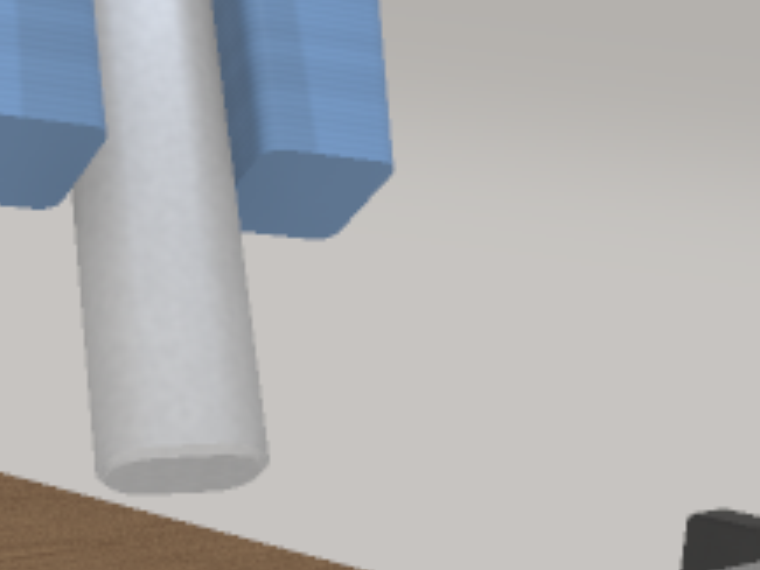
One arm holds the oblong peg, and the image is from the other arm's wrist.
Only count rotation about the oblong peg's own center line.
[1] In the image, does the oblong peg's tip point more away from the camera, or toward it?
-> Toward

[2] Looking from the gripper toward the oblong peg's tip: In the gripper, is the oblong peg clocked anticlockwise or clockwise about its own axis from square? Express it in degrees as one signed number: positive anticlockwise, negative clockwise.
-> -17

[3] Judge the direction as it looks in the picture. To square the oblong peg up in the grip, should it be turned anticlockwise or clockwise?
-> Clockwise

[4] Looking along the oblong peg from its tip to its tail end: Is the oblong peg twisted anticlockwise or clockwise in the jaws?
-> Anticlockwise
